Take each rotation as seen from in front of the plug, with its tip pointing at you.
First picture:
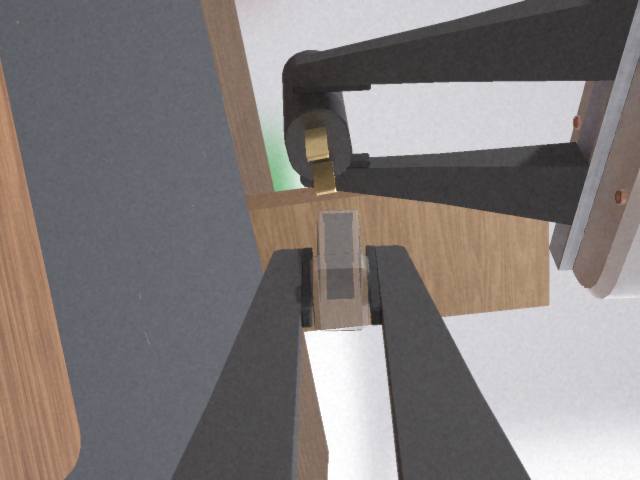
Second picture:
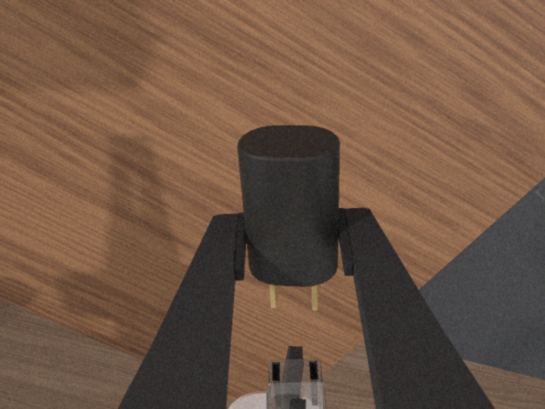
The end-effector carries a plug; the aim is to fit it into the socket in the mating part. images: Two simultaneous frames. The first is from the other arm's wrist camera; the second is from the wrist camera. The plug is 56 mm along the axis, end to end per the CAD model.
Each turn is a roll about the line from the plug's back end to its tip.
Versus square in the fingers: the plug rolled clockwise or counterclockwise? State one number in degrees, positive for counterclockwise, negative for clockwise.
7.7
